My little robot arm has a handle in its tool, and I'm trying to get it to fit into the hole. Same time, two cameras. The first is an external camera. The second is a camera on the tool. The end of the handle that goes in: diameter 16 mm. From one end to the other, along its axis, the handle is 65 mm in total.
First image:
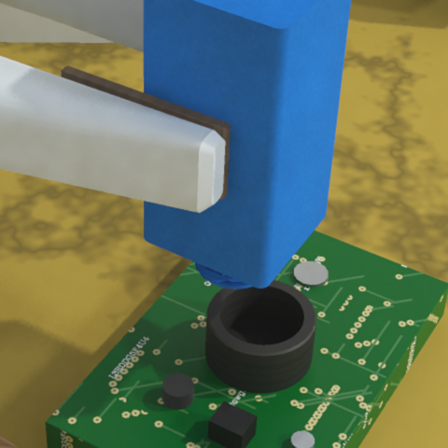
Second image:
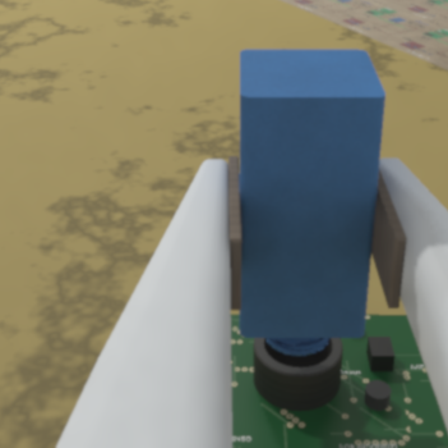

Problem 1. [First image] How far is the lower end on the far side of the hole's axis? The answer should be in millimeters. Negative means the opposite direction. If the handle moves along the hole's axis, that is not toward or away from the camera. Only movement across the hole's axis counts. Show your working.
The first image: lower end at (234, 264), hole at (261, 314)
The second image: lower end at (296, 334), hole at (298, 343)
Let g be the gap along the axis, d the offset away from the first image's camera, and s the offset to the right in the first image
s ≈ -6.2 mm
In the first image it looks 9.5 mm out along the axis: 0.71 g + 0.7 d + 0.01 s = 9.5
In the second image it looks 2.1 mm out along the axis: 0.76 g - 0.34 d + 0.55 s = 2.1
Solving: g = 9.2 mm, d = 4.3 mm
Answer: 4.3
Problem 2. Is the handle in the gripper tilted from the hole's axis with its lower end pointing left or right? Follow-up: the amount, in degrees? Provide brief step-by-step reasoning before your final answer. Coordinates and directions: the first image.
Lower end at (234, 264)
50 mm back along its center line: (246, 49)
If it were straight, that would be at (246, 49)
The difference has a component of 0.0 px left
At about 5.79 px/mm, that's 0.0 / 5.79 = 0.0 mm
Its top leans asin(0.0 / 50) = 0° that way
Answer: 0 deg
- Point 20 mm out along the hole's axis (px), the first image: (268, 239)
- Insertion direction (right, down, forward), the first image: [-0.06, 0.76, 0.65]
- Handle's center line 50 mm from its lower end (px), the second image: (305, 141)
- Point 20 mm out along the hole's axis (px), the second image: (301, 276)
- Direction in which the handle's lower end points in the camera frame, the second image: [0.00, 0.90, 0.43]
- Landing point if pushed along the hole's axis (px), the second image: (295, 364)
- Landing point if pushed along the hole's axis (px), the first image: (232, 297)
